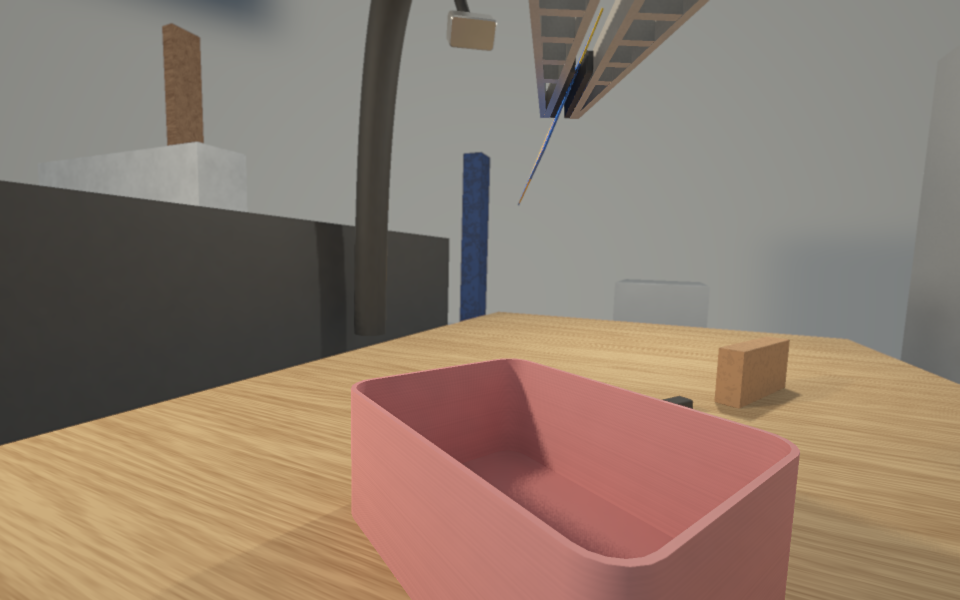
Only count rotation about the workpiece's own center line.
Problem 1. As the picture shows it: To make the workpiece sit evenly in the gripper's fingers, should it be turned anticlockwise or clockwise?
anticlockwise

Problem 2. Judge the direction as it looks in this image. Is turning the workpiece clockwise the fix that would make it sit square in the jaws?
no

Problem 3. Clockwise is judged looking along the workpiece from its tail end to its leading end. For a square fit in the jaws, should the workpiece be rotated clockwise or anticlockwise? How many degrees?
21 degrees anticlockwise

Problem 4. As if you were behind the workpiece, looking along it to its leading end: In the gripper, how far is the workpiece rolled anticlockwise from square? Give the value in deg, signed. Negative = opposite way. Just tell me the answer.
-21
